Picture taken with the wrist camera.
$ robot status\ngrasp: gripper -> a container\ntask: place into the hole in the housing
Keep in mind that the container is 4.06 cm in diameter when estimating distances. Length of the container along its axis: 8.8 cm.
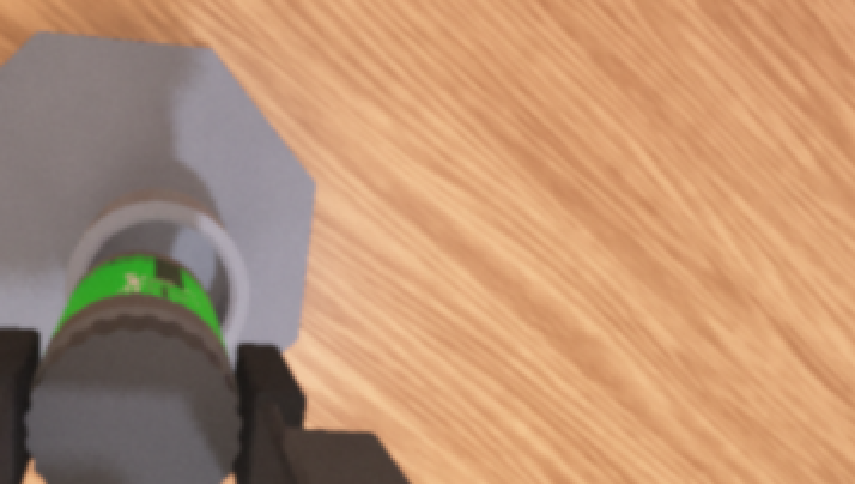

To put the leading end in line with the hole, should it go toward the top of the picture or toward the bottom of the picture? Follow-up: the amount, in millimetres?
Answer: 0.5 mm down
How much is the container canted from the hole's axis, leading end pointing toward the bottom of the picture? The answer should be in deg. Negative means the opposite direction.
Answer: 0
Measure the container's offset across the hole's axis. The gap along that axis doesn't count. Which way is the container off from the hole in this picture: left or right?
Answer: left
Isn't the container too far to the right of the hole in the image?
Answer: No
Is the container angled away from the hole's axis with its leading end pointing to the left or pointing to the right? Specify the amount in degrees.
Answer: 0 degrees
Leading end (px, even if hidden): (140, 323)
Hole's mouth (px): (157, 296)
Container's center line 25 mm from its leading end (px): (139, 345)
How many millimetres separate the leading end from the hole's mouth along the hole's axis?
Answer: Hard to tell from nearly end-on: probably 35 to 63 mm. A look from the side would help.
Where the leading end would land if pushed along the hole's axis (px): (142, 295)
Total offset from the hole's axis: 5.0 mm
